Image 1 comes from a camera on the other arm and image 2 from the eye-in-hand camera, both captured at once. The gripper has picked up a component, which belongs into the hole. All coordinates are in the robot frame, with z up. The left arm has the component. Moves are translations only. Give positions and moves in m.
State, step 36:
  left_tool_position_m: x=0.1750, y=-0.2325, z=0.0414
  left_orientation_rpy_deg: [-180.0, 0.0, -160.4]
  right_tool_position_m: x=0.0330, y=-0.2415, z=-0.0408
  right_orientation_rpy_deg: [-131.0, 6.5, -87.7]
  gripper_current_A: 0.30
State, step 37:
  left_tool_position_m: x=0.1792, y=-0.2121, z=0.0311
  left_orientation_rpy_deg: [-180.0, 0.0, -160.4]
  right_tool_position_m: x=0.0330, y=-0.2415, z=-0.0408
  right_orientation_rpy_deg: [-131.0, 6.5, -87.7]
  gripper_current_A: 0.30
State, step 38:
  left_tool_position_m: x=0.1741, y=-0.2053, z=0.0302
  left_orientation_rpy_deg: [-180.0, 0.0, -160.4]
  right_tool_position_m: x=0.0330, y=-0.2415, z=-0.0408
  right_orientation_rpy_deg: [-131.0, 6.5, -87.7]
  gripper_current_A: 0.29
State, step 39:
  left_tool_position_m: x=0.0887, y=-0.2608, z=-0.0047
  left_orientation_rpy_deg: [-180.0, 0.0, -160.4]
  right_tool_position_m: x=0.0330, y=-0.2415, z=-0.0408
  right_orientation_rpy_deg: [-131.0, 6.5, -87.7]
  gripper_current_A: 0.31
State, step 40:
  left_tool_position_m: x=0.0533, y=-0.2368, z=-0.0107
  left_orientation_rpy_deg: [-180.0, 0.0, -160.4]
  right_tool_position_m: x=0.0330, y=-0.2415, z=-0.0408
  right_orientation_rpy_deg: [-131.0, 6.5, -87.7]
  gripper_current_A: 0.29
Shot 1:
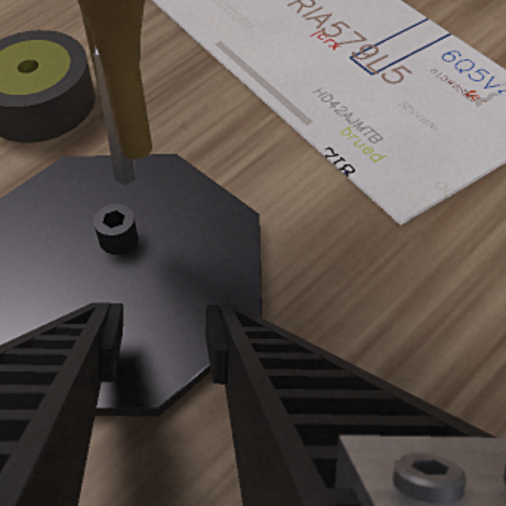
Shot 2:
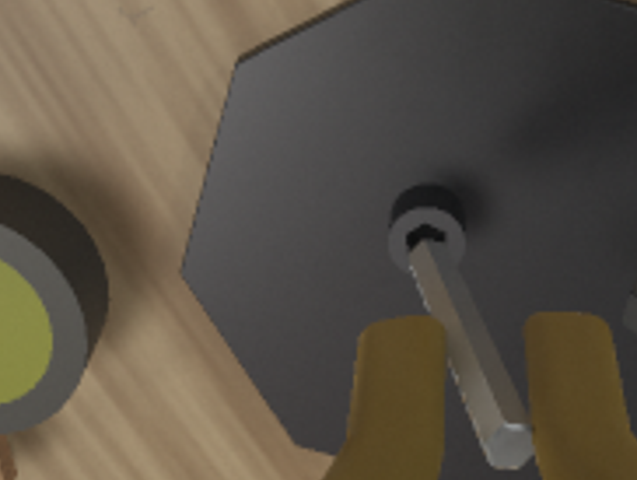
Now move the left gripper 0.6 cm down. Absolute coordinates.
x=0.0533, y=-0.2368, z=-0.0167

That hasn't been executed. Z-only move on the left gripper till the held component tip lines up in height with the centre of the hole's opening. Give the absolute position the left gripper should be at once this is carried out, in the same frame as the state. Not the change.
x=0.0533, y=-0.2368, z=-0.0226
